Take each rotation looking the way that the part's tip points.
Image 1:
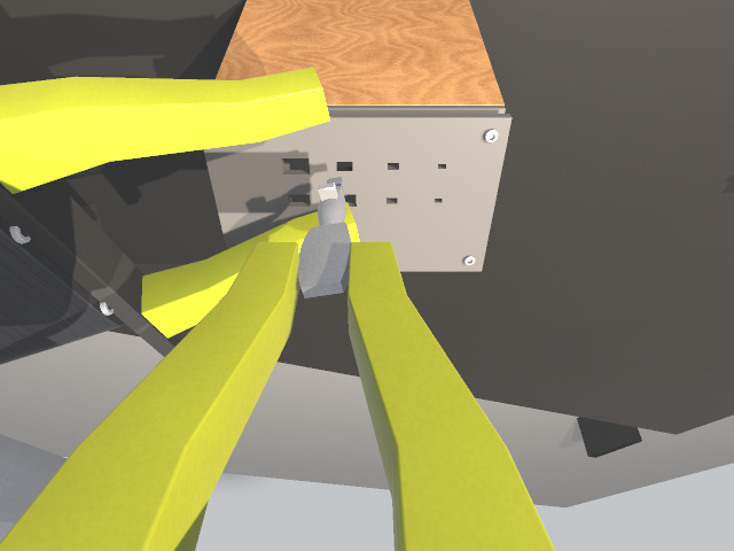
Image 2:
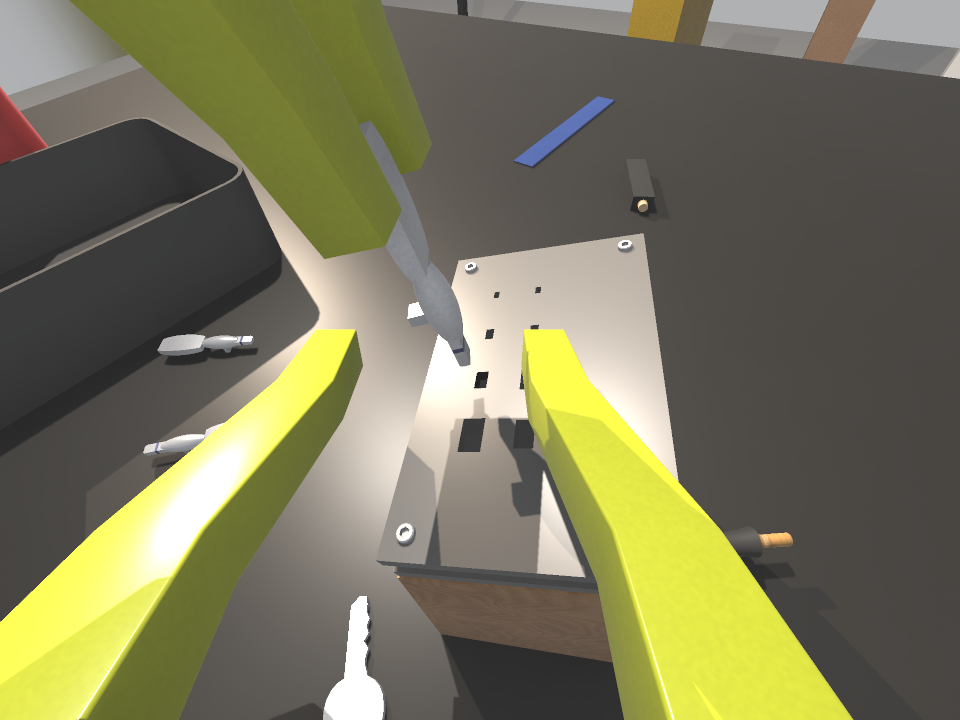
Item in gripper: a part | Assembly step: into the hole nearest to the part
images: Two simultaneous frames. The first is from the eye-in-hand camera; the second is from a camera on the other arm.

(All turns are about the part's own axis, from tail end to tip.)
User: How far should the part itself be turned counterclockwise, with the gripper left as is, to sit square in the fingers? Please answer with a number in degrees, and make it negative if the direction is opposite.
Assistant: -11
